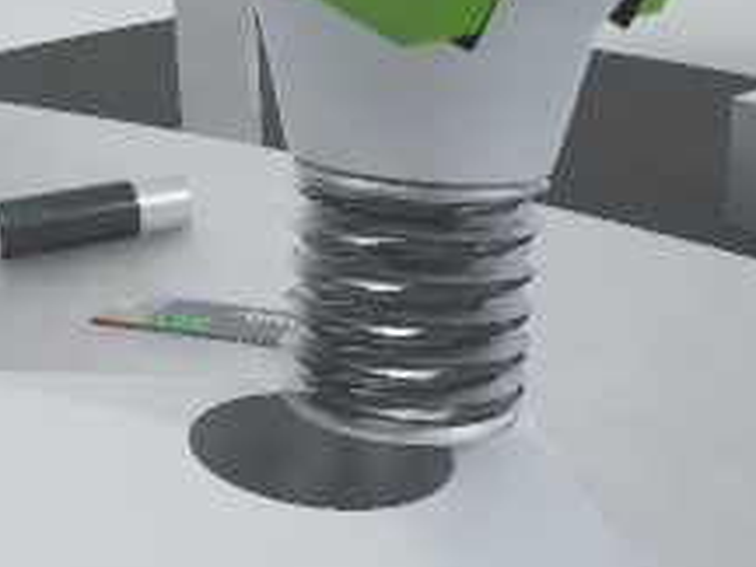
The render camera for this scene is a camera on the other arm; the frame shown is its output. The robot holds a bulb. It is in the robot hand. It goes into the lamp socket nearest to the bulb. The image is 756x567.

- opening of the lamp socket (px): (321, 446)
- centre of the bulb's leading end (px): (400, 402)
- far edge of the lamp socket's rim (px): (331, 394)
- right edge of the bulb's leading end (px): (512, 414)
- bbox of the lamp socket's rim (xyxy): [188, 392, 453, 510]
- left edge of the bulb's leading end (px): (289, 392)
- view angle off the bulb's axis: 68.9°
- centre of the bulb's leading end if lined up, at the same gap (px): (324, 422)
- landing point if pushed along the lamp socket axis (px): (397, 425)
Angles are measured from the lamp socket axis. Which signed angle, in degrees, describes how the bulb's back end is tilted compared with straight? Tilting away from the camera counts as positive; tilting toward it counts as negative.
+1.6°
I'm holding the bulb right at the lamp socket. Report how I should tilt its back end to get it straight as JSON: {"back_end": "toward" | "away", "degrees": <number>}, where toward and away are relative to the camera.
{"back_end": "toward", "degrees": 1.6}
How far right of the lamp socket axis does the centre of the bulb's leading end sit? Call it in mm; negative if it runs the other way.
4.8
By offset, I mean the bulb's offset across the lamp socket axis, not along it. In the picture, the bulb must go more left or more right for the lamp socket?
More left
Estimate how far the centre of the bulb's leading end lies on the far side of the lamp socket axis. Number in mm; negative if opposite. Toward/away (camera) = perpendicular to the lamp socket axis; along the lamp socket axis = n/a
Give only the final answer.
5.0
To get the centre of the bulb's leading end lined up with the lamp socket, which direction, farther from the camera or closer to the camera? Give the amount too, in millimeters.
closer, 5.0 mm
